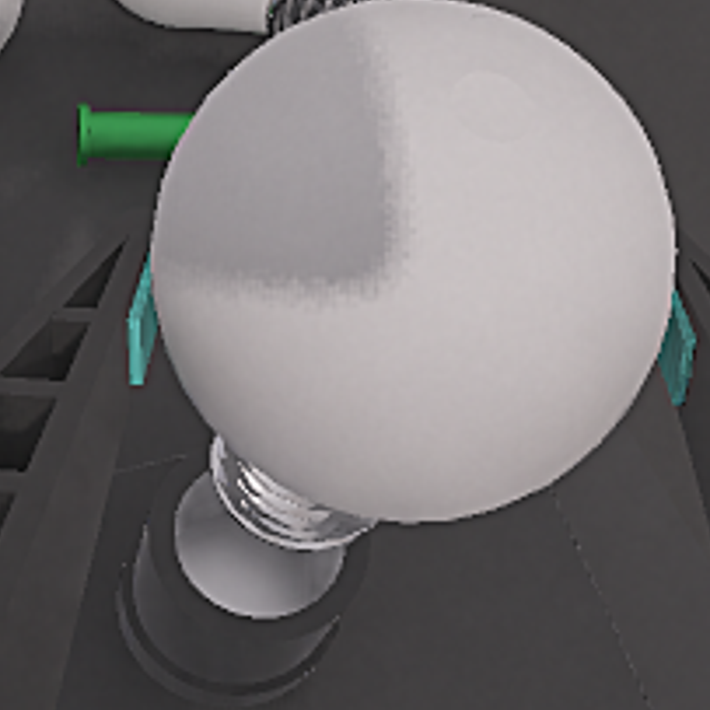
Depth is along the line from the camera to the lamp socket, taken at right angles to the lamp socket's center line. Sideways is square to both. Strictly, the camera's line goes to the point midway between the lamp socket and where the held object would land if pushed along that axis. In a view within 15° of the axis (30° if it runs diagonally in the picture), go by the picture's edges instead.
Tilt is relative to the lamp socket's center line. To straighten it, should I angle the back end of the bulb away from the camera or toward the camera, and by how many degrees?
Away from the camera, 2 degrees

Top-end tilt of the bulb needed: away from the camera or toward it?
The top end needs tilting 2° away from the camera.

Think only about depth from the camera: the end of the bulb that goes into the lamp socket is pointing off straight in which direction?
Away from the camera

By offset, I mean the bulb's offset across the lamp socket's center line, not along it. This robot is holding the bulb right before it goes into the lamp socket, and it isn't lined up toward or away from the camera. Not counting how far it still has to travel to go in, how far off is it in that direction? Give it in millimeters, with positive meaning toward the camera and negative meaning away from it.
+1 mm
